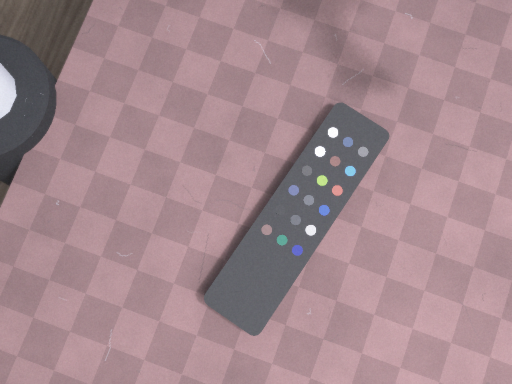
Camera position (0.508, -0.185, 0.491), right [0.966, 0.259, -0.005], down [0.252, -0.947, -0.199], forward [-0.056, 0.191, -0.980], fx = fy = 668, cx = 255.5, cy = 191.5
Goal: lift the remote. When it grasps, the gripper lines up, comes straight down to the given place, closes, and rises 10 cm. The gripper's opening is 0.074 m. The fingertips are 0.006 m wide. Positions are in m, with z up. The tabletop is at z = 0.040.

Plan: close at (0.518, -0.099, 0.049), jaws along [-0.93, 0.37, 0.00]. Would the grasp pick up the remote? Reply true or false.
true
